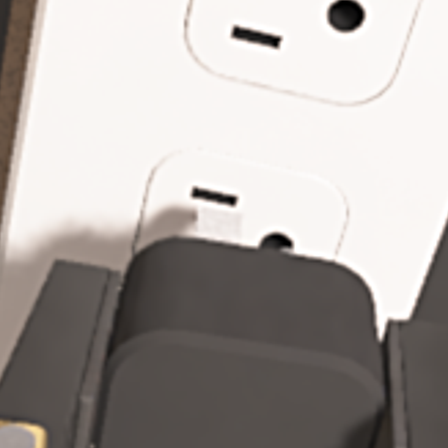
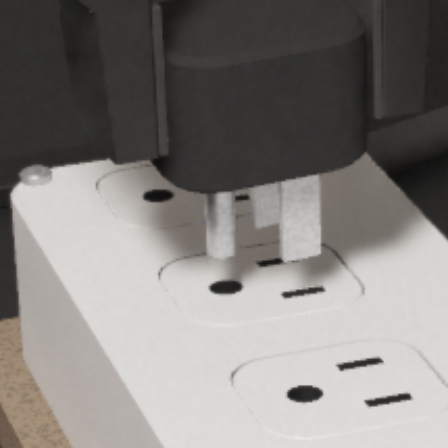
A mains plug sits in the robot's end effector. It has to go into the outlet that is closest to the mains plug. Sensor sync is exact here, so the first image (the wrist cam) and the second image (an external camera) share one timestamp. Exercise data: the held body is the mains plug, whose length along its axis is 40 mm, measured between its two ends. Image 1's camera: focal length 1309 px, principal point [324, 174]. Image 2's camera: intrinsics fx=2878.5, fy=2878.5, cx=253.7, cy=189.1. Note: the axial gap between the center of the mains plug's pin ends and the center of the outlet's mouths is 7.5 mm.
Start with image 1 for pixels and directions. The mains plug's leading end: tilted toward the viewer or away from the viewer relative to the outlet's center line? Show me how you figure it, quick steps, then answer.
If it were straight, the mains plug would be seen about 36° from end-on
It's seen about 33° from end-on
Its back end leans 36 - 33 = 3° toward the viewer, so its leading end points away from the viewer
Final answer: away
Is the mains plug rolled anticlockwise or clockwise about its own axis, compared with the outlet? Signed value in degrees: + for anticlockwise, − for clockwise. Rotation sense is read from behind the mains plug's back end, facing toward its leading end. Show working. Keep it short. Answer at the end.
Across its leading end, its midline runs from [191, 245] to [303, 264]
Matched to the outlet, that would run from [192, 243] to [302, 266]
So it's rolled about 3° anticlockwise
Final answer: 3
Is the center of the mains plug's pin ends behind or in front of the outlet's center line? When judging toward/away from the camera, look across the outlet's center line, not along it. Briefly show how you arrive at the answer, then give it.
Image 1: leading end at [247, 255], outlet at [238, 238]
Image 2: leading end at [256, 247], outlet at [260, 281]
Let g be the gap along the axis, d the offset away from image 1's camera, and s the offset to the right in image 1
s ≈ 1.6 mm
In image 1 it looks 2.3 mm out along the axis: 0.57 g + 0.82 d - 0.01 s = 2.3
In image 2 it looks 5.6 mm out along the axis: 0.9 g + 0.39 d - 0.18 s = 5.6
Solving: g = 7.6 mm, d = -2.5 mm
Final answer: in front
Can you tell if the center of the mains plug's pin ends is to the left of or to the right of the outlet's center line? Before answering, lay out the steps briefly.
Leading end at [247, 255], outlet at [238, 238]
Gap along the axis ≈ 7.5 mm
Pushed straight in, it lands at [250, 226]
Its miss has a component of 10.7 px to the right
Scale that way ≈ 6.66 px/mm
Offset = 10.7 / 6.66 = 1.6 mm
Final answer: right
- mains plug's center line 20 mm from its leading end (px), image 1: [243, 336]
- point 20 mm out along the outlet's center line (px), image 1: [229, 320]
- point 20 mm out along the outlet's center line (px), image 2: [256, 168]
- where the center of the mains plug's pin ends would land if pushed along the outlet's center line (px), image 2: [258, 289]
